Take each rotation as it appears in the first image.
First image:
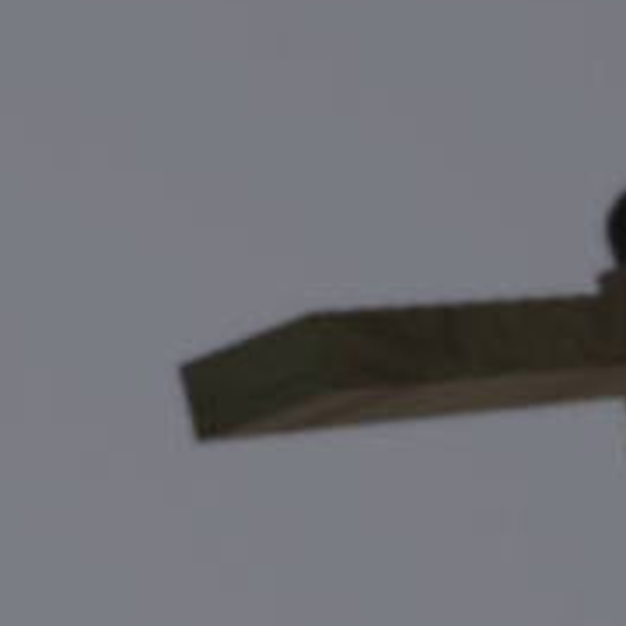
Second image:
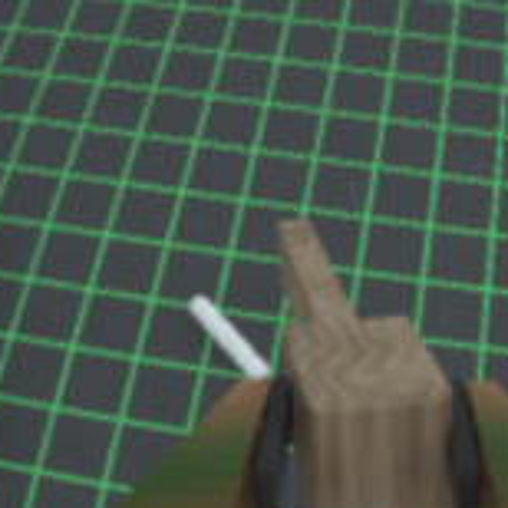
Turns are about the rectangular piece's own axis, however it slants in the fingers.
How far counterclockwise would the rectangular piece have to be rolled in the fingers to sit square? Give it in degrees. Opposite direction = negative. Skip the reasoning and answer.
2.5
